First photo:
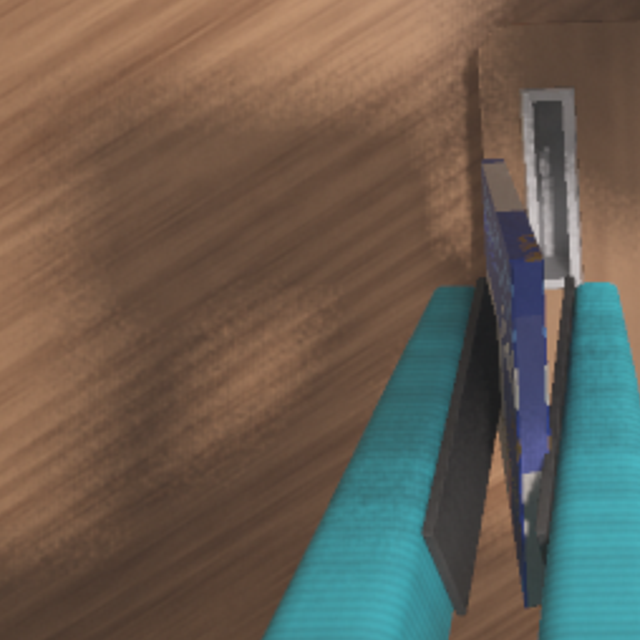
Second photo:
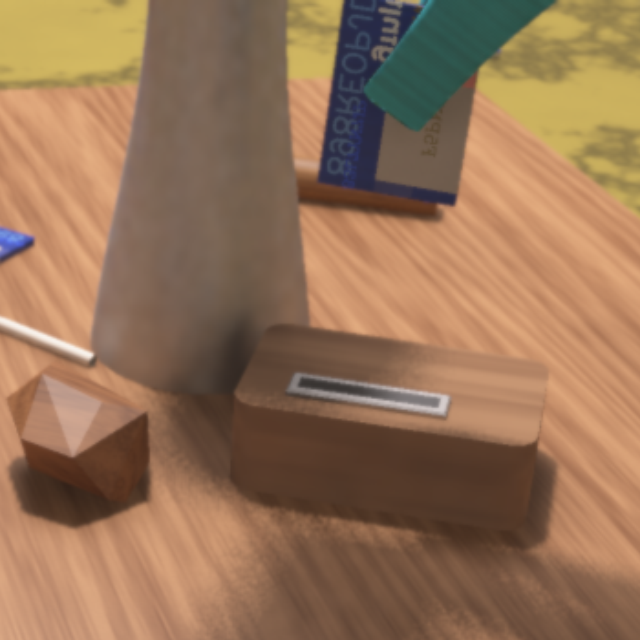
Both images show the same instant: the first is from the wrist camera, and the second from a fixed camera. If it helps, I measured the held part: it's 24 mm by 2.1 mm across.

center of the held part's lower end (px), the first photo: [497, 277]
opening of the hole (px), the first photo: [551, 191]
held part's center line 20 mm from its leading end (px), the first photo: [516, 361]
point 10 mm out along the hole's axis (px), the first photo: [548, 206]
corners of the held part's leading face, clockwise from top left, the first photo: [480, 159], [503, 157], [513, 390], [492, 393]
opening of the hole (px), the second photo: [369, 392]
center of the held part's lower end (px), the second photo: [386, 193]
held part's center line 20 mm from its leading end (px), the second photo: [404, 77]
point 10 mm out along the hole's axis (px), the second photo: [373, 343]
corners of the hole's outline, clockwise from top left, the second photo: [301, 376], [441, 397], [438, 408], [296, 386]
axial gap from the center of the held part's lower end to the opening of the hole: 40.1 mm
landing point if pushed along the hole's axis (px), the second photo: [365, 401]
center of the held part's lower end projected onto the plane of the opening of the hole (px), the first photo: [525, 193]
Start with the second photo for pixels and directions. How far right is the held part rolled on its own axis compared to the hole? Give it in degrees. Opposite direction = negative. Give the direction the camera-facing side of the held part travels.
-1
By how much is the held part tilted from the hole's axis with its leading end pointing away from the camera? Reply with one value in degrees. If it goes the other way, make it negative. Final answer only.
-9
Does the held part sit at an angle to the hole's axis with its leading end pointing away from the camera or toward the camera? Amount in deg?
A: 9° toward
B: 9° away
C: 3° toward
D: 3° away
A
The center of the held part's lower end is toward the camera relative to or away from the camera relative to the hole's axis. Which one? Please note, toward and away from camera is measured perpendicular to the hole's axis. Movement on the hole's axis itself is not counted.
toward
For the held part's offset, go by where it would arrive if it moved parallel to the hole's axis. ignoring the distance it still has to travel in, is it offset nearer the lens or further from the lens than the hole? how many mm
nearer the lens, 3.8 mm
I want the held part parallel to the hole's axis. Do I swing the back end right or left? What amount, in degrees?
3° left
